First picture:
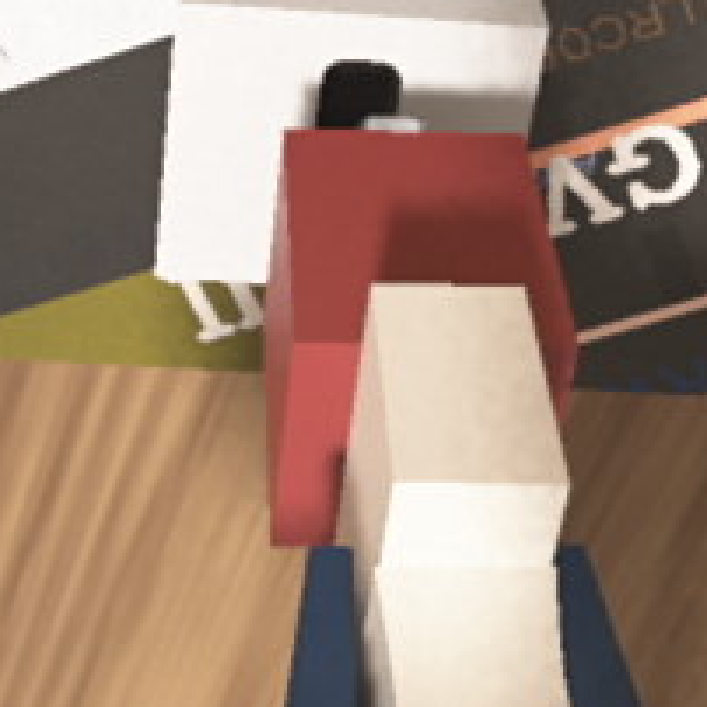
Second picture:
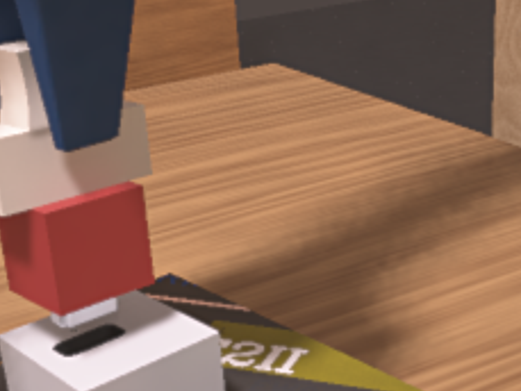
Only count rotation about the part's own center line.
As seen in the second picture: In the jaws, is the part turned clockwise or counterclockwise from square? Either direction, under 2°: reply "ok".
clockwise

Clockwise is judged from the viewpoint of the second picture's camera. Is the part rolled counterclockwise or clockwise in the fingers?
clockwise

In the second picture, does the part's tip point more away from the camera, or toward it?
away
